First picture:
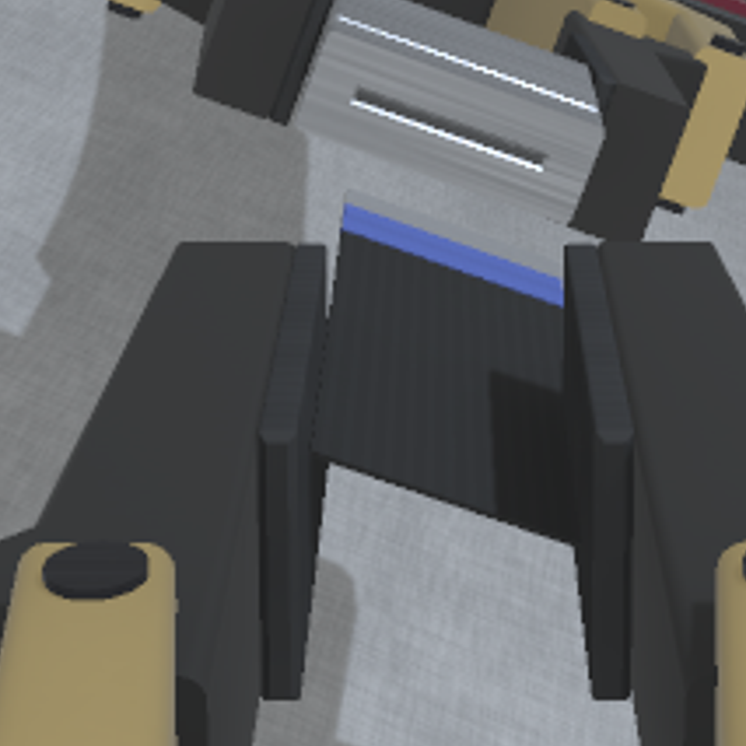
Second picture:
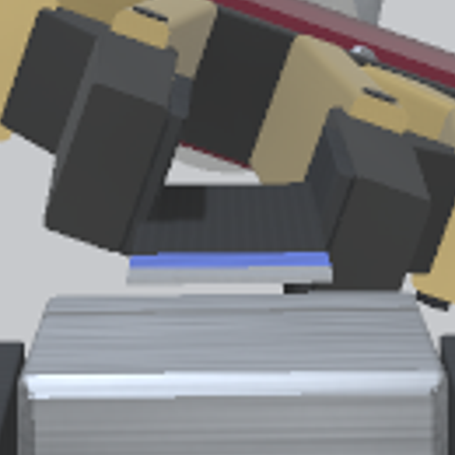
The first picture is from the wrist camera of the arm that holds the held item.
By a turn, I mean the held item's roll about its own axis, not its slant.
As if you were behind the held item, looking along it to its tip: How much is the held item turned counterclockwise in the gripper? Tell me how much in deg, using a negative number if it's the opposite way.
-20
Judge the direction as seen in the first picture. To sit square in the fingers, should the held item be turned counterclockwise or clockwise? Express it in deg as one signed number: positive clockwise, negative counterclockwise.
-20
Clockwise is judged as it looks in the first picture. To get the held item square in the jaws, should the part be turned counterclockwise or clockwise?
counterclockwise
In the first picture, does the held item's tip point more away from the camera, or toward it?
away
